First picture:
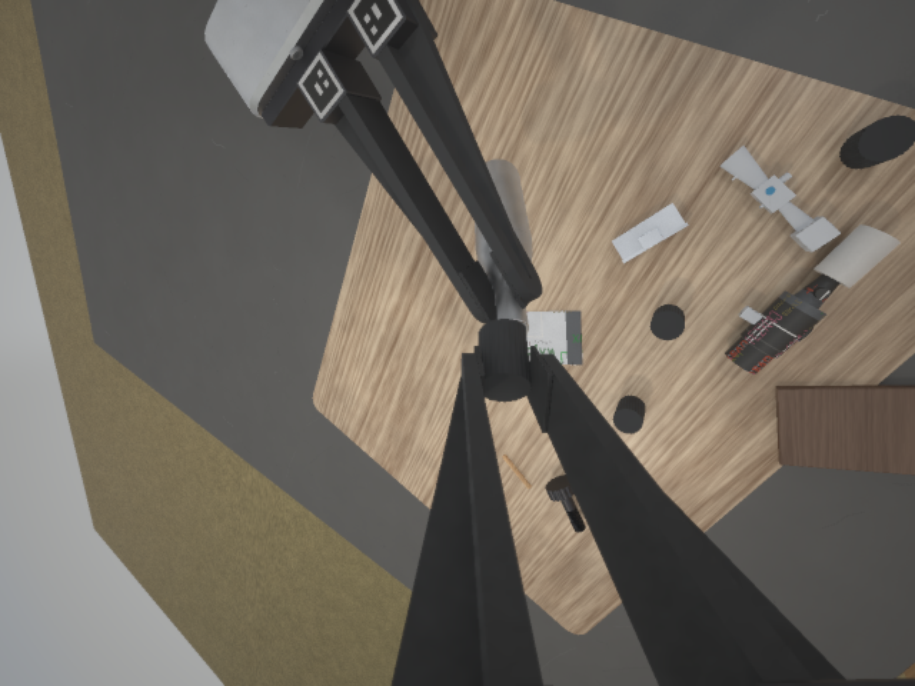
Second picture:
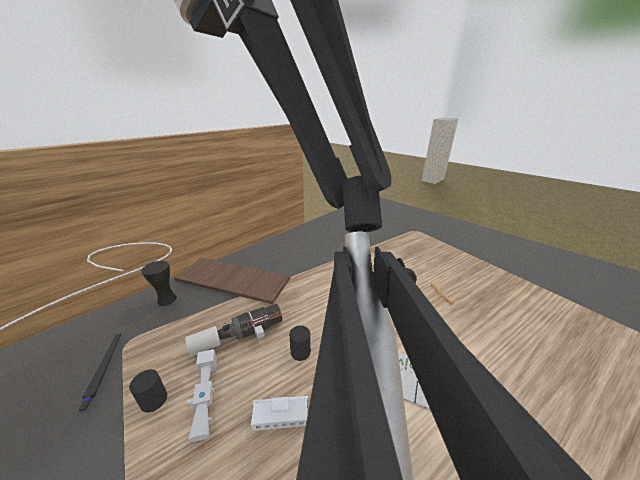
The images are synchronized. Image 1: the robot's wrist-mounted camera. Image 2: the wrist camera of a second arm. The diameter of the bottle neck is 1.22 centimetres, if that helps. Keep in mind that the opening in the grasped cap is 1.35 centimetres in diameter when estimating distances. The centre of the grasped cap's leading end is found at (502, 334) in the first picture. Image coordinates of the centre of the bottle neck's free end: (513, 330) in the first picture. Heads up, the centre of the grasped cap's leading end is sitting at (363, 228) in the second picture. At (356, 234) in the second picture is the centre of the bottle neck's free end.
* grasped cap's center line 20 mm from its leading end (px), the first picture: (504, 377)
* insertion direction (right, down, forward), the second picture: [0.05, 0.96, -0.26]
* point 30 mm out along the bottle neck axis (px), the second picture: (351, 181)
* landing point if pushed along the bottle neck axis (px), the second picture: (364, 232)
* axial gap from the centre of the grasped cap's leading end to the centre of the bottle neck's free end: 2.4 mm
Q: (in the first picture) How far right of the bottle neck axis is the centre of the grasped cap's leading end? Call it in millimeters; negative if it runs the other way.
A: -4.5
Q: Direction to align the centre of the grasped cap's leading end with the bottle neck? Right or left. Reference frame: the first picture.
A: right
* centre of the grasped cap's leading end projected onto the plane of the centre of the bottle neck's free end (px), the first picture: (501, 329)
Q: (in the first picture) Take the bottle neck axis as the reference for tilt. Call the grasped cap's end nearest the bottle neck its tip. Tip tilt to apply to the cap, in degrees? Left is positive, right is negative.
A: +1.9°
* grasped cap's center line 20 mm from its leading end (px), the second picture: (360, 191)
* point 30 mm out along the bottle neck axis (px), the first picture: (521, 396)
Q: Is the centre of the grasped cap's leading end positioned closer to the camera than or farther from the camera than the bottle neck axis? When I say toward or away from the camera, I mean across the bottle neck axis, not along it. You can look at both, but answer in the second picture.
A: closer
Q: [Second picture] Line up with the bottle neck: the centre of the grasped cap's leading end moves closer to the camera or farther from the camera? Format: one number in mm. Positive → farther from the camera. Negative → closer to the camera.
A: 2.6
